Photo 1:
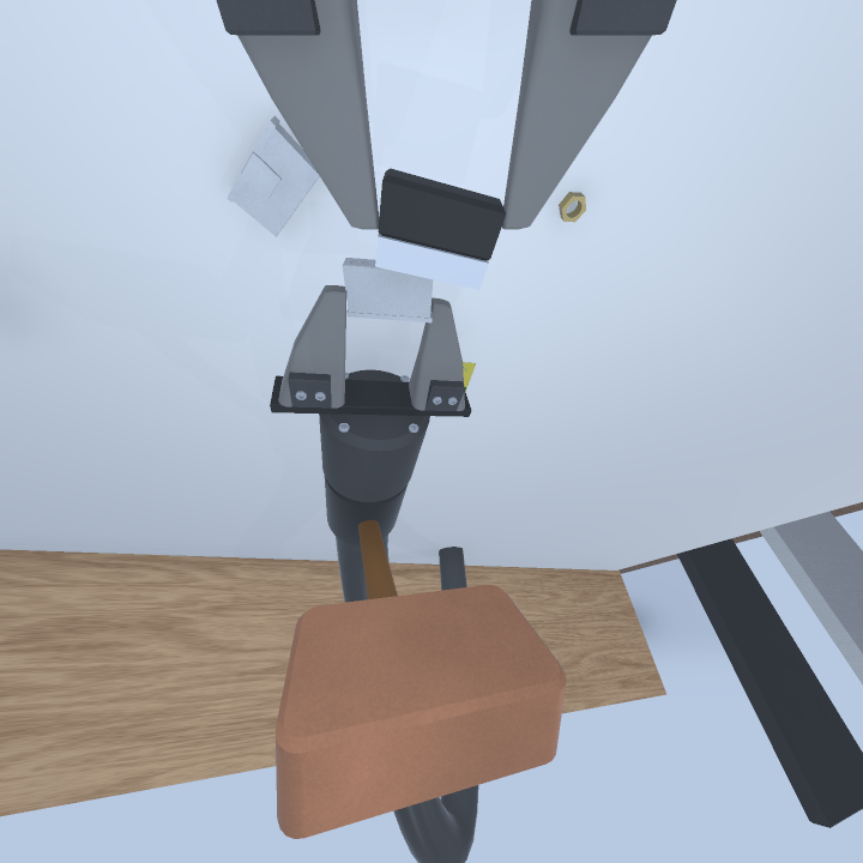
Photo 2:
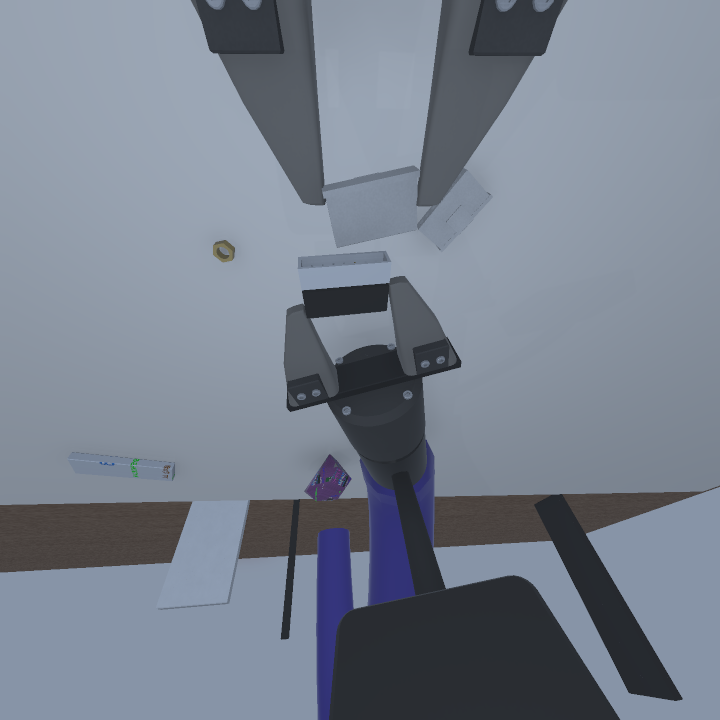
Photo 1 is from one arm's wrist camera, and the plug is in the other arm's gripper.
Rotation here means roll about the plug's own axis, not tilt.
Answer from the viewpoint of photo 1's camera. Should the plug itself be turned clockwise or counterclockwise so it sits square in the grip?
counterclockwise
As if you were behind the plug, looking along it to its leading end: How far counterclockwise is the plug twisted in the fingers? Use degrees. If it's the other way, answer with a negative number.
11
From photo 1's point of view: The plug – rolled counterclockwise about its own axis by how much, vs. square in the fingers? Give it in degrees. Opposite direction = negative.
-11
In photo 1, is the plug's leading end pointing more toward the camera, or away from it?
toward
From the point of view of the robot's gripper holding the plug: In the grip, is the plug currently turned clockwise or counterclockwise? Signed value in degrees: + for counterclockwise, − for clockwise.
11
